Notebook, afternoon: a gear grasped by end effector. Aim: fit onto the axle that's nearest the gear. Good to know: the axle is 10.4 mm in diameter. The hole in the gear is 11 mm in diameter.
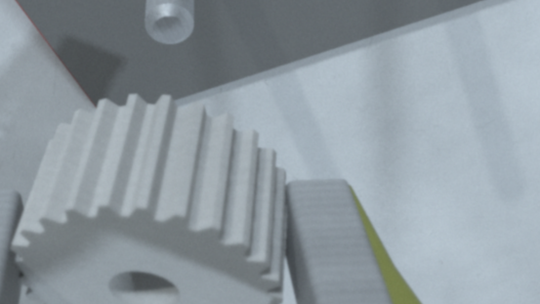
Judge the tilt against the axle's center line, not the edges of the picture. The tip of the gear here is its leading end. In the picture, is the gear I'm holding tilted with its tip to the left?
No
